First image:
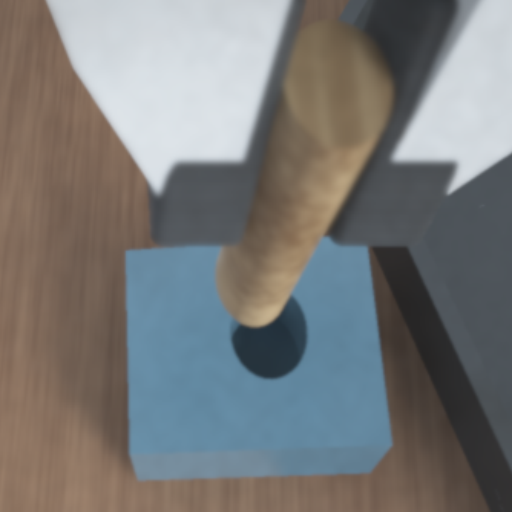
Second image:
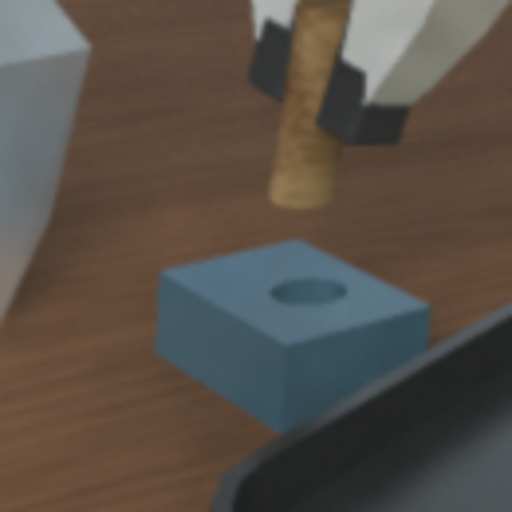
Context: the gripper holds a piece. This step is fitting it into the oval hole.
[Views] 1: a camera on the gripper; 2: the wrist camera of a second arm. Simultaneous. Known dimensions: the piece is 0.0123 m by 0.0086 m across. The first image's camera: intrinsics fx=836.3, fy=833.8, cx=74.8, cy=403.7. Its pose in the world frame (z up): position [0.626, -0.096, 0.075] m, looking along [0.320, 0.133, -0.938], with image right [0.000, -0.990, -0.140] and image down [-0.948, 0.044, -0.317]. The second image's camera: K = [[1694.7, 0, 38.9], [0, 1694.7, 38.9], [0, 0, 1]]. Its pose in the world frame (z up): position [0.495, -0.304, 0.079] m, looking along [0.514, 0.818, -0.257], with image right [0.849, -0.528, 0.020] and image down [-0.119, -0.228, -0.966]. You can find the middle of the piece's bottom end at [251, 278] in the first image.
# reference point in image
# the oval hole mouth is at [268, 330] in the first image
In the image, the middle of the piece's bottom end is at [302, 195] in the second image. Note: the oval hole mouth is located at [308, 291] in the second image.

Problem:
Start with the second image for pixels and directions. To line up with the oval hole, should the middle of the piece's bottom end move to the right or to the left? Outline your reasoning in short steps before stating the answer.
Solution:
Lower end at [302, 195], oval hole at [308, 291]
Gap along the axis ≈ 15.9 mm
Pushed straight in, it lands at [296, 285]
Its miss has a component of 12.8 px to the left
Scale that way ≈ 6.11 px/mm
Offset = 12.8 / 6.11 = 2.1 mm
=> Right
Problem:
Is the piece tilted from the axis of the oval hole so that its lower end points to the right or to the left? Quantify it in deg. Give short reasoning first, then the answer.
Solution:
Lower end at [302, 195]
30 mm back along its center line: [329, 25]
If it were straight, that would be at [313, 18]
The difference has a component of 17.0 px to the right
At about 6.39 px/mm, that's 17.0 / 6.39 = 2.7 mm
Its back end leans asin(2.7 / 30) = 5° that way, so its lower end points to the left
=> Left, 5°
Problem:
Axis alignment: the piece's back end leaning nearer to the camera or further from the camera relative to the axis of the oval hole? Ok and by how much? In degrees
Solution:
Nearer, 6°
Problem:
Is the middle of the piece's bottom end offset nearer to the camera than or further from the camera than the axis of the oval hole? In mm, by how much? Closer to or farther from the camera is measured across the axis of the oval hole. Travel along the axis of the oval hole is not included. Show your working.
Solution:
The second image: lower end at [302, 195], oval hole at [308, 291]
The first image: lower end at [251, 278], oval hole at [268, 330]
Let g be the gap along the axis, d the offset away from the second image's camera, and s the offset to the right in the second image
s ≈ -2.1 mm
In the second image it looks 15.6 mm out along the axis: 0.92 g + 0.39 d = 15.6
In the first image it looks -3.1 mm across the axis (right is positive): -0.88 d + 0.47 s = -3.1
Solving: g = 15.9 mm, d = 2.4 mm
=> Further, 2.4 mm
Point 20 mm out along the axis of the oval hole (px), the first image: [282, 260]
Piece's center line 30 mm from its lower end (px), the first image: [322, 116]
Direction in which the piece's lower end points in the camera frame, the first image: [0.00, 0.31, 0.95]
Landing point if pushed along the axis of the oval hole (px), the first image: [244, 331]
